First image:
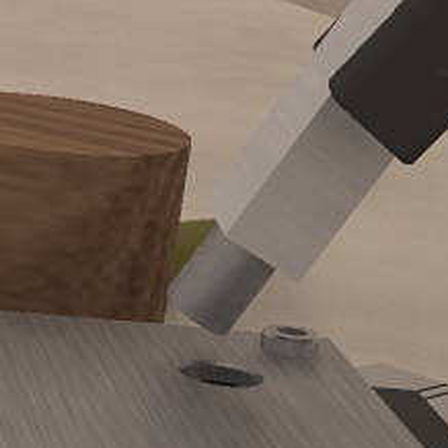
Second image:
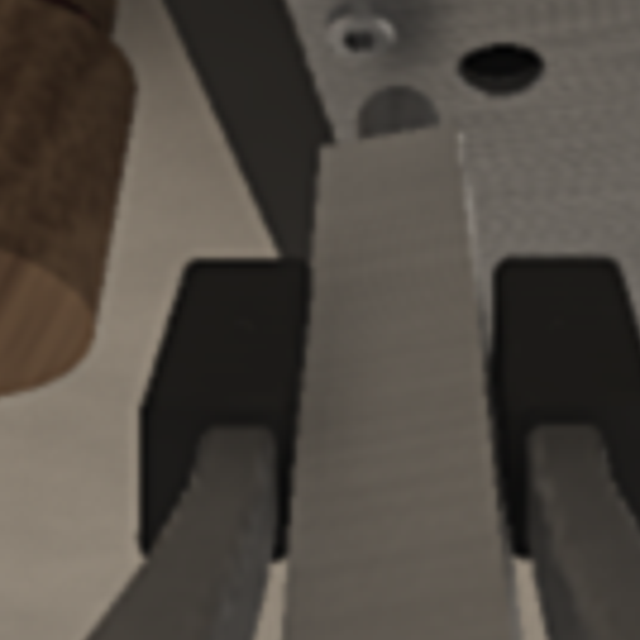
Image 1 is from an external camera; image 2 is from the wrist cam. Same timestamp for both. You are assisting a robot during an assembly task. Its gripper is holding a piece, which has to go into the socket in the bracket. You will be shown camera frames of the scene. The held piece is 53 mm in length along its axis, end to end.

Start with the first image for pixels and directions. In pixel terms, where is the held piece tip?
(195, 313)
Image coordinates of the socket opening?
(221, 373)
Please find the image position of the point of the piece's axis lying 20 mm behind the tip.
(326, 140)
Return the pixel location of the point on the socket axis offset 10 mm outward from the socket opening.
(237, 267)
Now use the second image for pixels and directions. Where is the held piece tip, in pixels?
(397, 122)
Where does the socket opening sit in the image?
(500, 71)
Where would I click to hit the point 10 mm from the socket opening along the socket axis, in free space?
(509, 185)
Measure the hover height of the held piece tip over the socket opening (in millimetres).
3 mm
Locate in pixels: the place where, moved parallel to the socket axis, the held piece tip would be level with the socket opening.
(397, 89)
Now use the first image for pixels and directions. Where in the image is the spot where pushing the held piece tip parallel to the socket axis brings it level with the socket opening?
(190, 344)
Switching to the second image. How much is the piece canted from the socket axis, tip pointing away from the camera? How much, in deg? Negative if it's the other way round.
28
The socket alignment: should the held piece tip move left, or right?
right
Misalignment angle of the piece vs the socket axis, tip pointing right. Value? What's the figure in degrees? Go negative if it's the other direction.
-2
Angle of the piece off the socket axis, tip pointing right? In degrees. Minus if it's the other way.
-2
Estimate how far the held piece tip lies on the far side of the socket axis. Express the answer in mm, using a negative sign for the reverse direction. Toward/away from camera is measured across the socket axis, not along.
2
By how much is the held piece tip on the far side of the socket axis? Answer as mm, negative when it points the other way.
2
